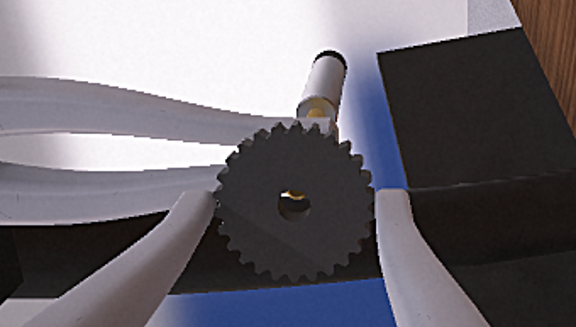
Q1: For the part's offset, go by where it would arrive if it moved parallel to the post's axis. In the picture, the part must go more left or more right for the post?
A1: More left
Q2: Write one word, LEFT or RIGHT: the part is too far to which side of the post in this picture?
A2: RIGHT
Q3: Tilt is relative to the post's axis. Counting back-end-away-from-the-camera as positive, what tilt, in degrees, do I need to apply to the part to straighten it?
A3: 11 degrees
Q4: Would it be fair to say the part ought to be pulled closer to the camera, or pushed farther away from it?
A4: pushed
